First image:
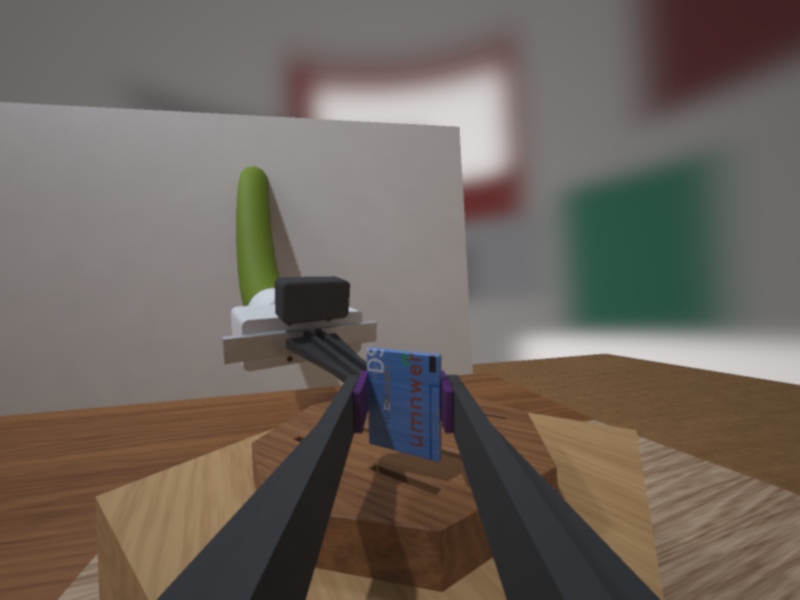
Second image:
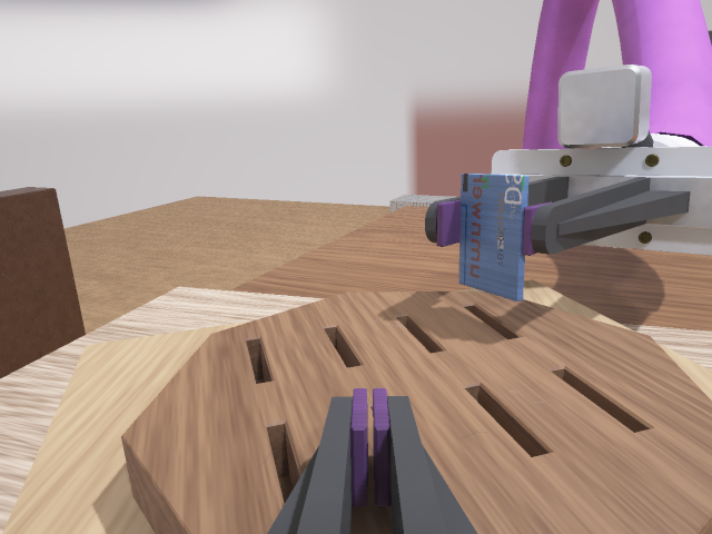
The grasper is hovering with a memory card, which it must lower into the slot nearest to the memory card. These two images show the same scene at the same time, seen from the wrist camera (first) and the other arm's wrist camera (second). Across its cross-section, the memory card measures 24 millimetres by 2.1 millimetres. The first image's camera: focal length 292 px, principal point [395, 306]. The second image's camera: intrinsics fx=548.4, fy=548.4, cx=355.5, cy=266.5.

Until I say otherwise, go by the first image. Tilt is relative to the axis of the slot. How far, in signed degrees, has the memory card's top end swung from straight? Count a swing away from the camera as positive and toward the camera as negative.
-6°
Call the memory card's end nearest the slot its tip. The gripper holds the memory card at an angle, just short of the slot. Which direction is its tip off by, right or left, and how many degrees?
Left, 2 degrees
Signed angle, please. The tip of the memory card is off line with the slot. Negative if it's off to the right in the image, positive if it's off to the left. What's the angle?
2°
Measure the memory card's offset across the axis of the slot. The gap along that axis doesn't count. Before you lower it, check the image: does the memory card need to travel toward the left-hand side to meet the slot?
Yes
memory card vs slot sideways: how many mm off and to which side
0.7 mm, right
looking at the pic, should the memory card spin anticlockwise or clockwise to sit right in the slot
clockwise
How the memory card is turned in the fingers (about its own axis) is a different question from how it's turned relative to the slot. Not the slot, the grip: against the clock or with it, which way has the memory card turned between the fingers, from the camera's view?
with
